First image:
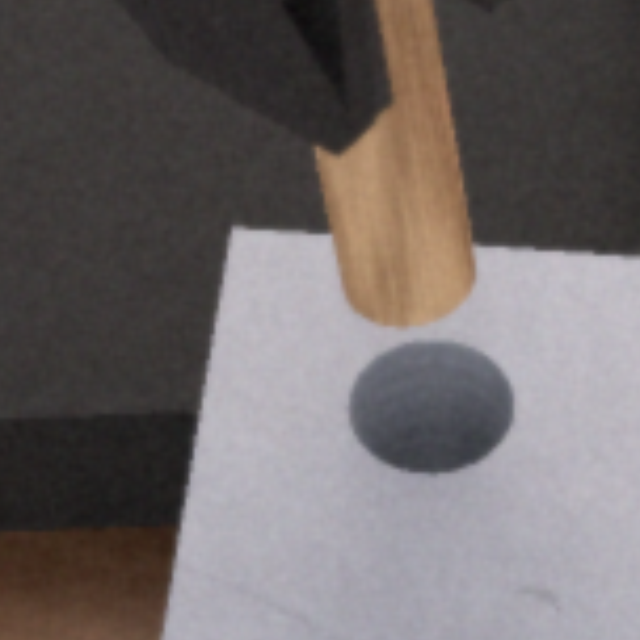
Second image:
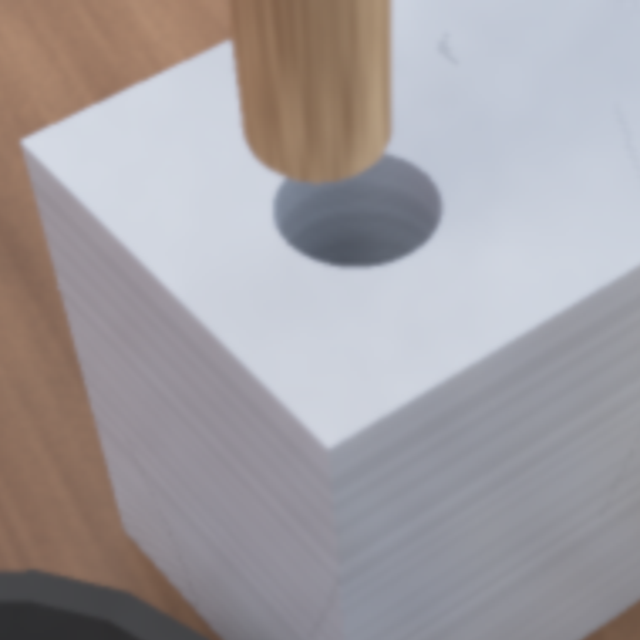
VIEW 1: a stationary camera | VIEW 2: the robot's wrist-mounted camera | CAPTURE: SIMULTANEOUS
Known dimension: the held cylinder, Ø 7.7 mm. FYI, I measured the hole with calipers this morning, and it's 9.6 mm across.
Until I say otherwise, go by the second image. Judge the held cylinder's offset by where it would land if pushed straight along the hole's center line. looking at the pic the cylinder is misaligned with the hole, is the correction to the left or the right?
to the right

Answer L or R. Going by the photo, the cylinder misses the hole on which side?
L

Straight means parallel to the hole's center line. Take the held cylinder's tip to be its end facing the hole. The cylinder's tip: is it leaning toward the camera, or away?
away

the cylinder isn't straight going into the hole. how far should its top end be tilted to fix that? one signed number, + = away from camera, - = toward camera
+7°

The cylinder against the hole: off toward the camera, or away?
toward the camera

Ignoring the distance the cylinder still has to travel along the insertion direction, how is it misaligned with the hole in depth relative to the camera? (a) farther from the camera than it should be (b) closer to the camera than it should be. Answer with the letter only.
b
